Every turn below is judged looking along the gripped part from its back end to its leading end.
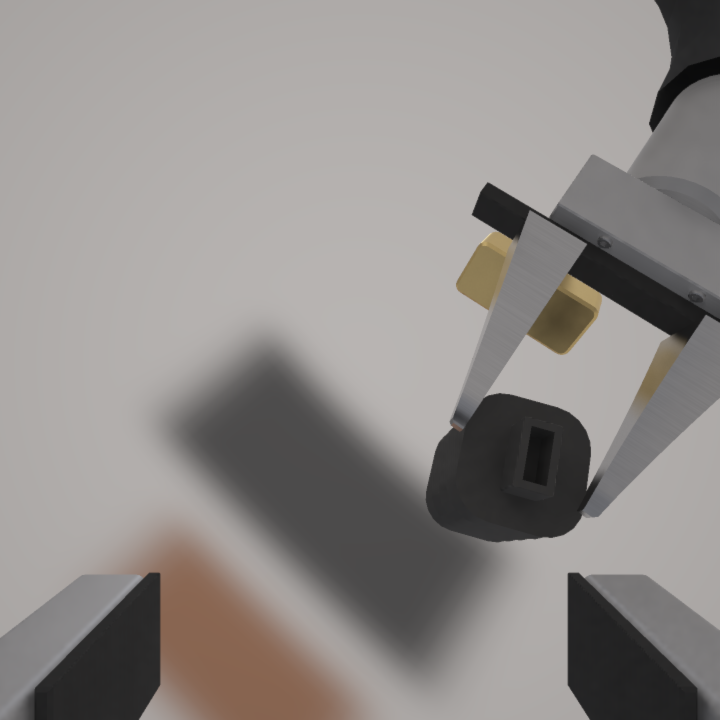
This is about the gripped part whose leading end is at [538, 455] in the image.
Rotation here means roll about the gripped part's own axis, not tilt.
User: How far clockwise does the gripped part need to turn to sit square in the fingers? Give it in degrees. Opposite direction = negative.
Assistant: -19.9
